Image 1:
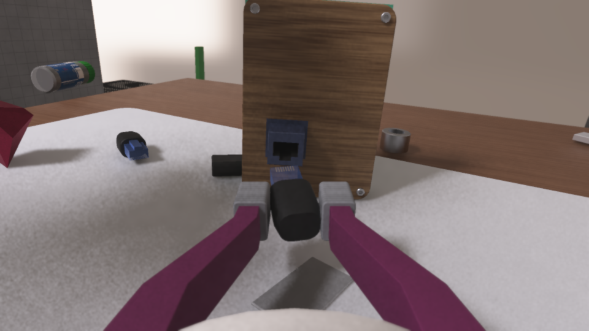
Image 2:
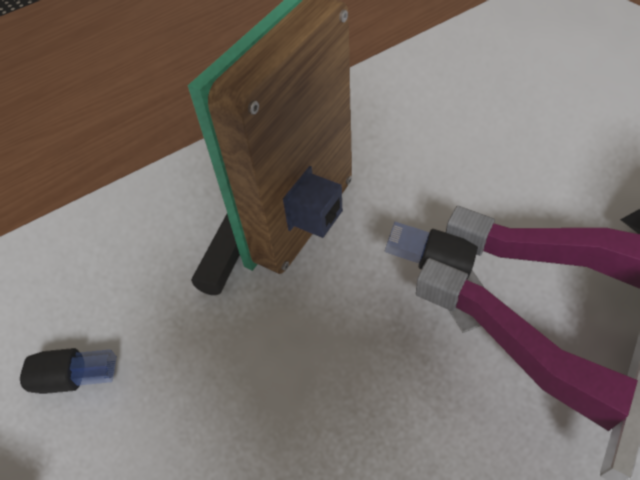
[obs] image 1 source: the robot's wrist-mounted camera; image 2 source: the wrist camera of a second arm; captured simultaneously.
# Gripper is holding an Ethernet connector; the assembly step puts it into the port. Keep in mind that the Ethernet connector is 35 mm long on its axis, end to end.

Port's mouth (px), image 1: (285, 149)
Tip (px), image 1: (283, 172)
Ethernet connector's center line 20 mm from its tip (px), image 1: (292, 201)
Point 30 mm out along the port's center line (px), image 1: (283, 173)
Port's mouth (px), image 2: (332, 212)
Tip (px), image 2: (389, 236)
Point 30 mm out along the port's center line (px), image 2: (396, 237)
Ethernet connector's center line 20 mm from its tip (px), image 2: (436, 252)
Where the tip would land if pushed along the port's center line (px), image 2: (332, 213)
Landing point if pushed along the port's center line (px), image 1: (285, 151)

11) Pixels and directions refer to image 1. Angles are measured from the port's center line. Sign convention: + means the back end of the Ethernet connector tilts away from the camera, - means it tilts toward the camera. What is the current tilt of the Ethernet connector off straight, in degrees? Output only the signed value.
+9

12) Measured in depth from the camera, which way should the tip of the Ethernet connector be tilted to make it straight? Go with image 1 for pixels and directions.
Away from the camera

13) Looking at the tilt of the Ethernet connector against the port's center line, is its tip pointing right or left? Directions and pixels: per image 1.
Left

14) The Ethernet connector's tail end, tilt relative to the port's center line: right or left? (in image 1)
Right

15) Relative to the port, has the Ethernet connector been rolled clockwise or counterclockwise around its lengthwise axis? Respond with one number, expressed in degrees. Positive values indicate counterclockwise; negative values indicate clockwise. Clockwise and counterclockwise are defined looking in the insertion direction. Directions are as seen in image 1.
4

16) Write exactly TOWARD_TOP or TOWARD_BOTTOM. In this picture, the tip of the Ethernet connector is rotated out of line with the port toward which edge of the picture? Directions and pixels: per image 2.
TOWARD_BOTTOM

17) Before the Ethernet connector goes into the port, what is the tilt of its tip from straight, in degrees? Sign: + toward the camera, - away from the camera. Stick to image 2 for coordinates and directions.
+14°

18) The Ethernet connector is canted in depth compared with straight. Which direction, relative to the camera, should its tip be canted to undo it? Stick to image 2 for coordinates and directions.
Away from the camera
